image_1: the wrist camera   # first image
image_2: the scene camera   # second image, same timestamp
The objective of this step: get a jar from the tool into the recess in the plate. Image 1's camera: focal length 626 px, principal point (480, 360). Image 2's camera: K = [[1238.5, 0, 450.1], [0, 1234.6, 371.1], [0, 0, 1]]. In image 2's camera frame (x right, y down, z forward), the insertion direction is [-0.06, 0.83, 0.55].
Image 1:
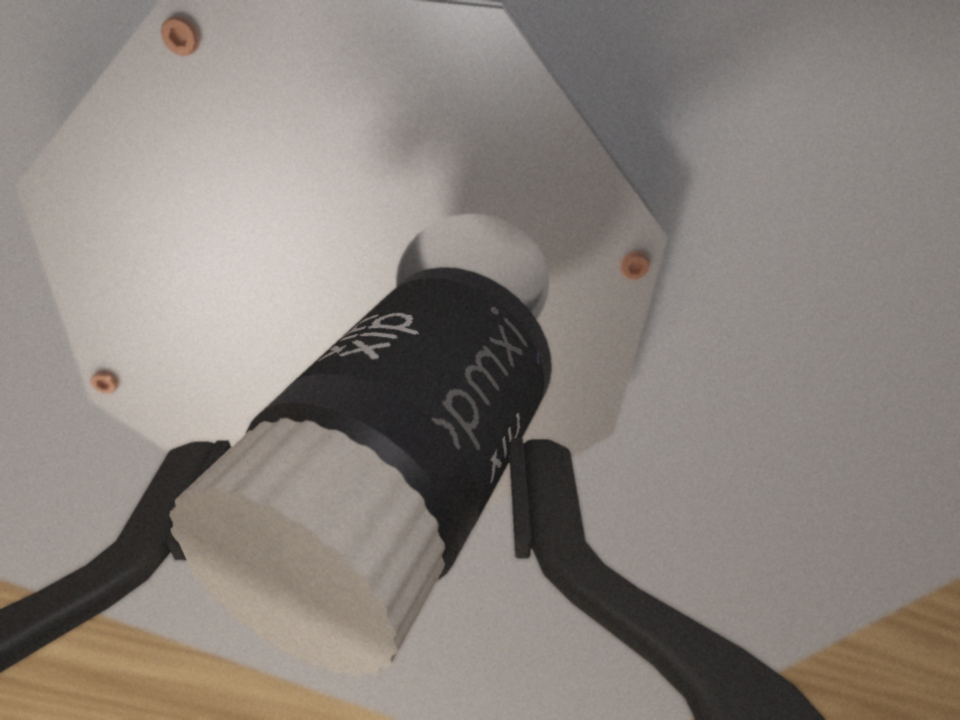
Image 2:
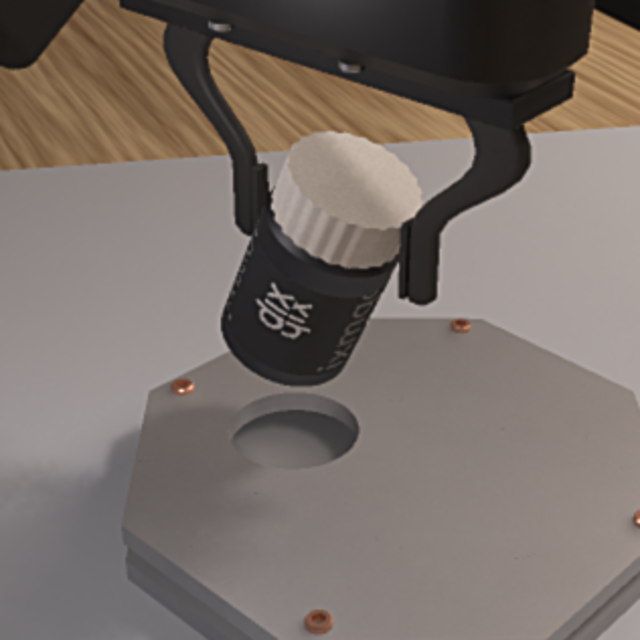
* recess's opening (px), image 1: (472, 286)
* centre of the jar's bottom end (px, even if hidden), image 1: (468, 345)
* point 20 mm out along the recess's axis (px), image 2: (293, 365)

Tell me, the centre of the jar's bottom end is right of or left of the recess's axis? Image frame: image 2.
left
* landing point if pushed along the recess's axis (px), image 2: (285, 436)
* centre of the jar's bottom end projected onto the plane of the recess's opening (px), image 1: (470, 270)

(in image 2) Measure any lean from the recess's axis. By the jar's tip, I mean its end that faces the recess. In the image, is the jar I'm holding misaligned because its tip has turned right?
No
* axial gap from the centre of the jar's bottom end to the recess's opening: 29.5 mm
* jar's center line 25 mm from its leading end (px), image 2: (314, 271)
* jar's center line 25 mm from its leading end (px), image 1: (401, 431)
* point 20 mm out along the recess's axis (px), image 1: (471, 335)
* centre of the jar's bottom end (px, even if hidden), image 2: (283, 340)

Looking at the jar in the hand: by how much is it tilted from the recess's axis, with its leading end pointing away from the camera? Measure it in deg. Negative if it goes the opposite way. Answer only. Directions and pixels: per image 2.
+15

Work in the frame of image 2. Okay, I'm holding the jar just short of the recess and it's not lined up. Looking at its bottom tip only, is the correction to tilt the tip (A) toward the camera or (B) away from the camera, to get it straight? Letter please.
A
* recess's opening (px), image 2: (294, 429)
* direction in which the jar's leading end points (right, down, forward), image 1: [0.39, -0.54, 0.75]

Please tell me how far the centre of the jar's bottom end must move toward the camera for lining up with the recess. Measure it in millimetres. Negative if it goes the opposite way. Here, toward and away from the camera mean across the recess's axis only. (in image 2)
-3.2

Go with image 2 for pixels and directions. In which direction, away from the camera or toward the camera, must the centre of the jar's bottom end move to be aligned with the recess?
away
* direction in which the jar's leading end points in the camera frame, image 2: [-0.38, 0.63, 0.67]

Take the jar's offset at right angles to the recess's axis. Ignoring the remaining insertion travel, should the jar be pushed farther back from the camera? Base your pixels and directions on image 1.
Yes.
